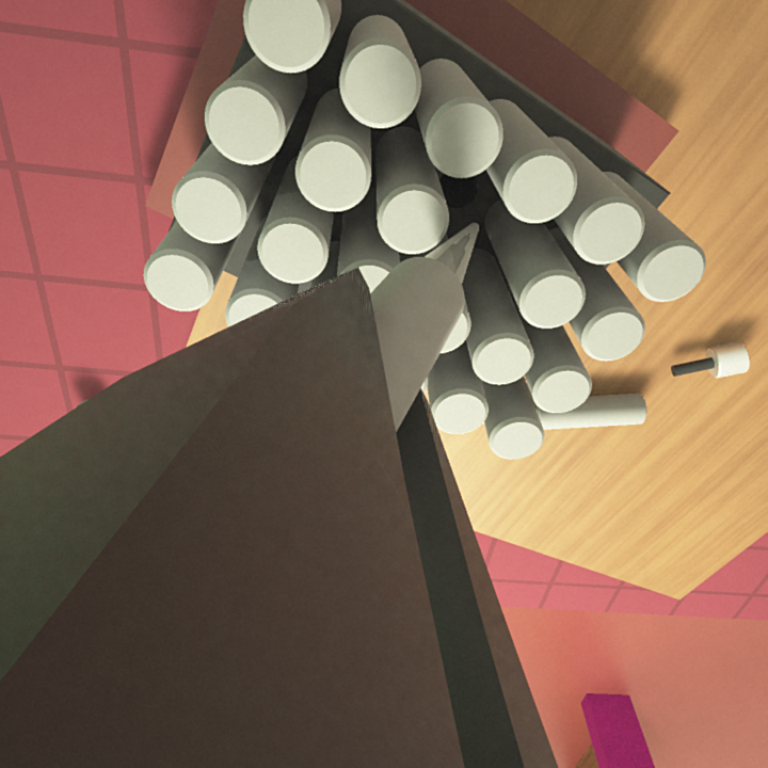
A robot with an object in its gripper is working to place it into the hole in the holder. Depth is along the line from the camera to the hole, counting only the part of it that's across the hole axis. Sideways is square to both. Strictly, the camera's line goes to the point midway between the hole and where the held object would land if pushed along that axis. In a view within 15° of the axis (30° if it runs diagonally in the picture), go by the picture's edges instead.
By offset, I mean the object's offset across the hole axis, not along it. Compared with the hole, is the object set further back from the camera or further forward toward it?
Further forward

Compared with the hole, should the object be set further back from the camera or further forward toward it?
Further back

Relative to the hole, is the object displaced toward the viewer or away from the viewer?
Toward the viewer

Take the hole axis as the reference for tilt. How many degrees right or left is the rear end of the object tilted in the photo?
17.0° left.

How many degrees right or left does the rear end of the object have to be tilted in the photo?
17.0° right.

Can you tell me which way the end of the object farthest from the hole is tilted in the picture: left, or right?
Left

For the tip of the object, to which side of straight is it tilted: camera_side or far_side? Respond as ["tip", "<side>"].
["tip", "far_side"]
